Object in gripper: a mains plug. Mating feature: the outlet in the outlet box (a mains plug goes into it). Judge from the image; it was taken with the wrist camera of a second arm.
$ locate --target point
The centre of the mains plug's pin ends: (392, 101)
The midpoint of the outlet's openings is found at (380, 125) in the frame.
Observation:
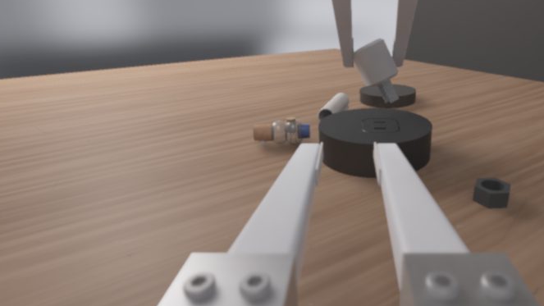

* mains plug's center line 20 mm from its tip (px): (380, 75)
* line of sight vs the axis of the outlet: 71 degrees
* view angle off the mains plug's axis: 83 degrees
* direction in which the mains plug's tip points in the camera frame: [0.45, 0.88, 0.17]
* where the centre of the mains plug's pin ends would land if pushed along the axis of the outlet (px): (391, 112)
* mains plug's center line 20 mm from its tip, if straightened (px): (393, 72)
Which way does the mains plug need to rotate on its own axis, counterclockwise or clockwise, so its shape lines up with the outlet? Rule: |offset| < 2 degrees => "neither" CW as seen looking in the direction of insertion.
clockwise
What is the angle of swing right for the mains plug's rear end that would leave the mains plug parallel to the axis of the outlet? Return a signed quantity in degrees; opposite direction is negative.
27
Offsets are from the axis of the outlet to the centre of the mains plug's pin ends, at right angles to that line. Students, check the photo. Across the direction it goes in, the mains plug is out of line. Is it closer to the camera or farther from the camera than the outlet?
Farther
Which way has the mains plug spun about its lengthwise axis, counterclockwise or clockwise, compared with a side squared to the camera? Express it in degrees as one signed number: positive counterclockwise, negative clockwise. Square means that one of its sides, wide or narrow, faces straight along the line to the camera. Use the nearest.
15
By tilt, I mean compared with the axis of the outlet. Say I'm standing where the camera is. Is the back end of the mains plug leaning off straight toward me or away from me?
Away
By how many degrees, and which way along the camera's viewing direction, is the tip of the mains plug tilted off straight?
7° toward the camera
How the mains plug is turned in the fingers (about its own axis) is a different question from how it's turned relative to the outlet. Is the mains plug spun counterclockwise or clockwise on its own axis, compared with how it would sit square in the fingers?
counterclockwise
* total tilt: 27 degrees
